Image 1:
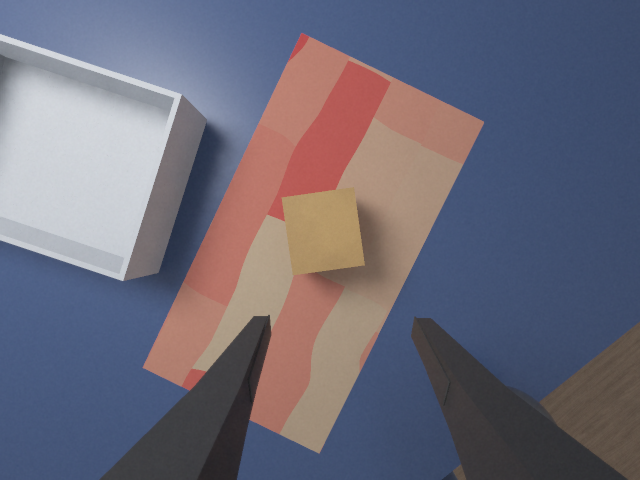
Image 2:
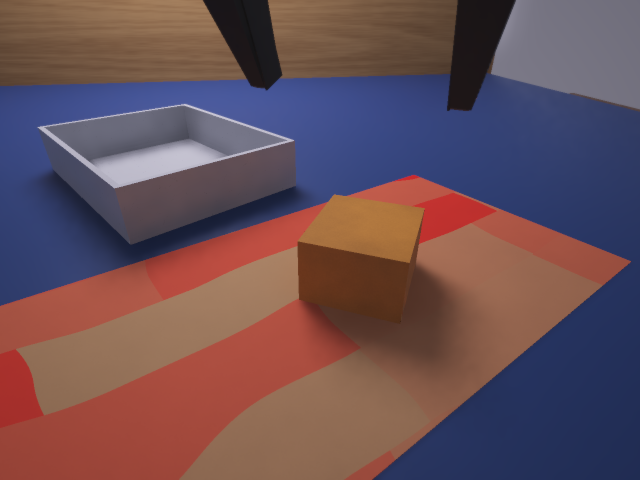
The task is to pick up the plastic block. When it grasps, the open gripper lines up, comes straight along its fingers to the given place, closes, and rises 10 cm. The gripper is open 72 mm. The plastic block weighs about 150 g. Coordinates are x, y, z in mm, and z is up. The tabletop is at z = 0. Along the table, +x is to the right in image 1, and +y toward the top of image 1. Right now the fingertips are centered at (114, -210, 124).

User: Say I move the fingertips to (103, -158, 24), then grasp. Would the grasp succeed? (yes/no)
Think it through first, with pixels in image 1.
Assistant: Open fingertips: (281, 228) and (361, 228)
Their height above the table: 24 mm
Way in: clear.
The fingers overlap it by 20 mm from their tips.
Width at the pads: 64 mm
Once gripped, the pads press on it about 10° from head-on.
Weight: about 150 g
Center of mass: (323, 231)
The pads can hold that.
Answer: yes
